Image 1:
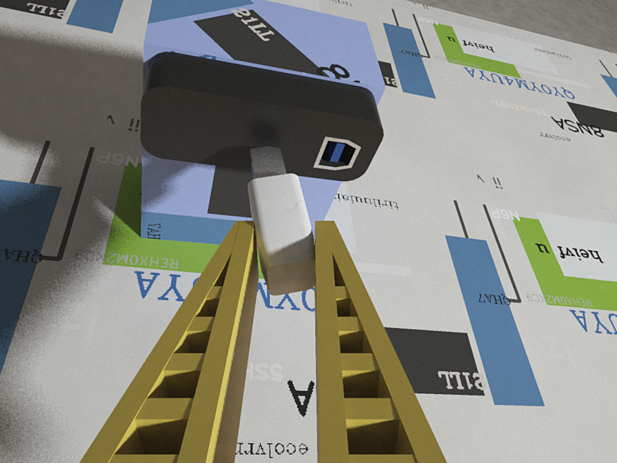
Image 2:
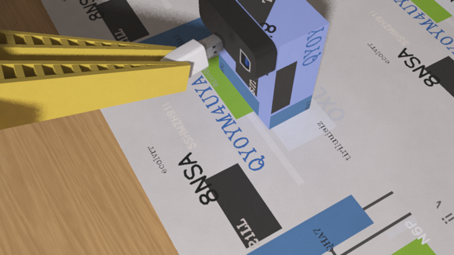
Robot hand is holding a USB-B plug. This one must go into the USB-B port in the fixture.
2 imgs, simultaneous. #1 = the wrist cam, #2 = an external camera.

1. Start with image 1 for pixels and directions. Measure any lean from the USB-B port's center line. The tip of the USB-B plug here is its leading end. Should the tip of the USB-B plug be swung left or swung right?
It should be swung right.
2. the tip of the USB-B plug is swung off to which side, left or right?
left
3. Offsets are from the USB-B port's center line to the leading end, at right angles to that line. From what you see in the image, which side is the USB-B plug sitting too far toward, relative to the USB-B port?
The left
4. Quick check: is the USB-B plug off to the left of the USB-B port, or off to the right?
It's off to the left.
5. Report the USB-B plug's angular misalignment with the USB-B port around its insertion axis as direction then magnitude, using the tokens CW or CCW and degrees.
CCW 15
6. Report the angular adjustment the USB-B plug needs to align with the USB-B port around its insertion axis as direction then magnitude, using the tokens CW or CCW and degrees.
CW 15
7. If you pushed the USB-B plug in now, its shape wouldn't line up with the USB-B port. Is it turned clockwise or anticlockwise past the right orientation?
It's turned anticlockwise past it.
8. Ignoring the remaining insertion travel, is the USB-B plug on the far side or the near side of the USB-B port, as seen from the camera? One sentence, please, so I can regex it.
It is on the near side.
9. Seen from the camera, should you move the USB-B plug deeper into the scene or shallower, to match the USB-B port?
Deeper
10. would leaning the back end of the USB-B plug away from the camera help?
no
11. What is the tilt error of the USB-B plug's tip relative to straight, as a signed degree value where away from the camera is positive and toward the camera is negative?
-2°
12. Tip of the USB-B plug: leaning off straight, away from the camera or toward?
Toward
